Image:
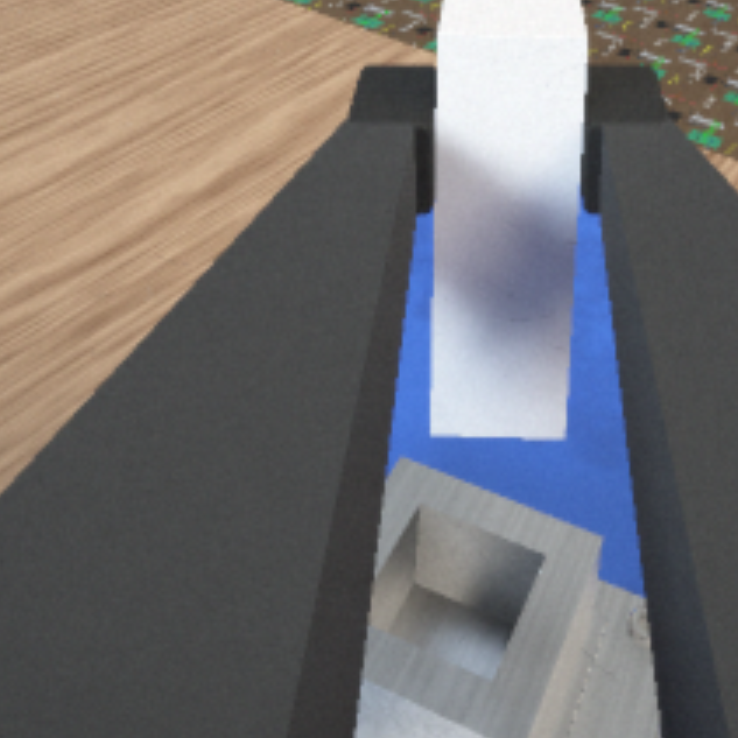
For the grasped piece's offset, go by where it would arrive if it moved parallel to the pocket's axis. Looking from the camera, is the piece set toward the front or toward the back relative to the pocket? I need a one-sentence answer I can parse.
It is set toward the back.
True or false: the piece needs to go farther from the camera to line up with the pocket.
False
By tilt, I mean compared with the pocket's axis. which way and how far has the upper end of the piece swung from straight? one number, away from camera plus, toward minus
+3.1°
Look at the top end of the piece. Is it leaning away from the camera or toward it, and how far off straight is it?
Away from the camera, 3.1 degrees
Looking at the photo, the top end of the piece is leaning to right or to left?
left
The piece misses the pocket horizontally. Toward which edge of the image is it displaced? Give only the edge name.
right
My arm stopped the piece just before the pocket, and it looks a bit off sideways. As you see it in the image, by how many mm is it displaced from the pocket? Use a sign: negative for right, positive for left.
-3.6 mm
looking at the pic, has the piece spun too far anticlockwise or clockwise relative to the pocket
anticlockwise
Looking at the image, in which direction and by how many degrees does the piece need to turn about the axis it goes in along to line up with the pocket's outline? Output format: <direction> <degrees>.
clockwise 21.8
